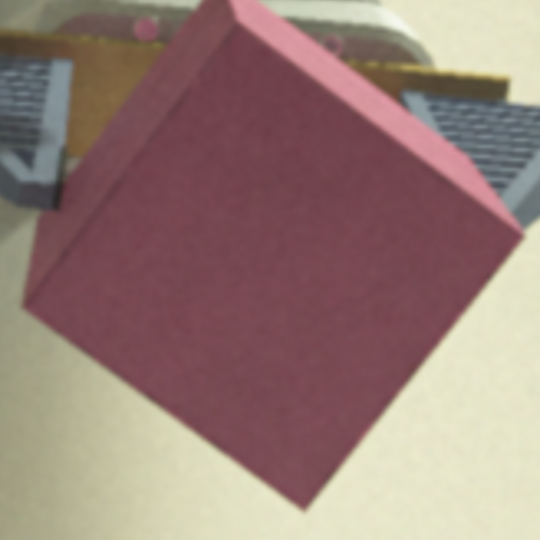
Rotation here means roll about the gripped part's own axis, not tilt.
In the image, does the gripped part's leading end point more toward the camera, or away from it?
Toward
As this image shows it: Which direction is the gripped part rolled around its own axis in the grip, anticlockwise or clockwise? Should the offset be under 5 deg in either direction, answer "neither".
Clockwise
